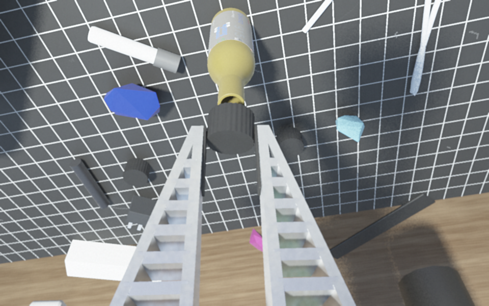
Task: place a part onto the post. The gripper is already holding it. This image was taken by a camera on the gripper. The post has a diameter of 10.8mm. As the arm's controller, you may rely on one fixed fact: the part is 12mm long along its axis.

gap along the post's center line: 6.1 mm
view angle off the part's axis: 55 degrees
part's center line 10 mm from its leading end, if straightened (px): (231, 133)
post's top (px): (231, 105)
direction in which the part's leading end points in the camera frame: [0.02, -0.88, 0.48]
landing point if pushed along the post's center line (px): (231, 107)
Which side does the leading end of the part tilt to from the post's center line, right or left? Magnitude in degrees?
2 degrees right
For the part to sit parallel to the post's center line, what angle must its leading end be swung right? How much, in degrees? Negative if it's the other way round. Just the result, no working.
-2
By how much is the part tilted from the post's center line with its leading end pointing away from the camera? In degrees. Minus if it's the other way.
-19
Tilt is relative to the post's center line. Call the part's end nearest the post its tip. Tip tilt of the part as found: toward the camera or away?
As found, the tip is tilted 19° toward the camera.
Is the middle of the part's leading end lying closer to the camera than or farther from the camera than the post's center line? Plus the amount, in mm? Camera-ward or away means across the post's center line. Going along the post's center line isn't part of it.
0.9 mm farther
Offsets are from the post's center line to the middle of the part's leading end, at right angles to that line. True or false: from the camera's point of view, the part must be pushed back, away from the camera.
False
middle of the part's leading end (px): (231, 116)
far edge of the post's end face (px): (231, 116)
